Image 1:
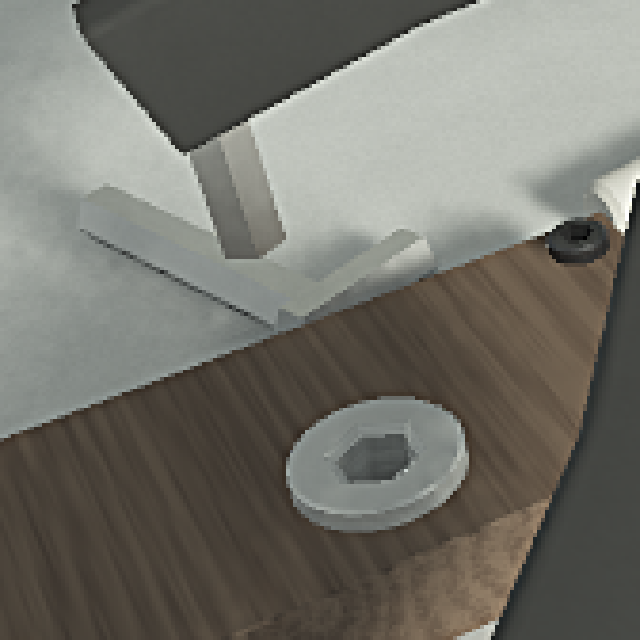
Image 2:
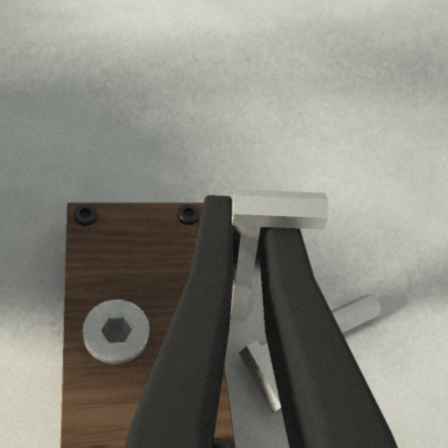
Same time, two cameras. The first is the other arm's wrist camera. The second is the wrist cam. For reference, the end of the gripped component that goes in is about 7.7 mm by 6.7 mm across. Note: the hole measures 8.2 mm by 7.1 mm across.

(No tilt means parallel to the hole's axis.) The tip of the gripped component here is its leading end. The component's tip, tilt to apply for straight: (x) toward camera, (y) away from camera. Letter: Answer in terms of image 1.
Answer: x

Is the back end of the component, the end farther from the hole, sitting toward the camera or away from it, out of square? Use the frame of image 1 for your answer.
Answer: Toward the camera

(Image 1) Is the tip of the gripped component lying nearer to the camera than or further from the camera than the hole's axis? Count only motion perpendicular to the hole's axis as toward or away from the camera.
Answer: further

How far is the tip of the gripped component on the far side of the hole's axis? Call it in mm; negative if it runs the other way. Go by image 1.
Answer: 31.1

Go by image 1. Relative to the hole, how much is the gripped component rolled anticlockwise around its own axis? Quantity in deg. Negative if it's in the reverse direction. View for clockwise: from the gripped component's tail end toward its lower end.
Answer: -9

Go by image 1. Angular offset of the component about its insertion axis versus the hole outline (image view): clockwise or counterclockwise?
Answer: clockwise

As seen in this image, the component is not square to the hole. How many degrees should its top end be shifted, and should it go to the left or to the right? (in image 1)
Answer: 2 degrees, to the right

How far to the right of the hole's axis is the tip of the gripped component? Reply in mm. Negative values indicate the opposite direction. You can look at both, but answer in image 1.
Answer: -6.4

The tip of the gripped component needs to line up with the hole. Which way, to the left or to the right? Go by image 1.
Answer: right
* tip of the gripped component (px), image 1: (253, 241)
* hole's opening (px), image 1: (375, 451)
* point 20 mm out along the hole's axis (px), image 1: (333, 284)
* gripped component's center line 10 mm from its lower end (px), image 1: (229, 169)
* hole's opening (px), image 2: (116, 328)
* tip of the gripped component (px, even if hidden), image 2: (238, 310)
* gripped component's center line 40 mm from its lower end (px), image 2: (250, 218)
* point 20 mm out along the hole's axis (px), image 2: (118, 293)
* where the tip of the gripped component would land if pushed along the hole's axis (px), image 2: (233, 322)
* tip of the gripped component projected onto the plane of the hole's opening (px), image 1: (269, 298)
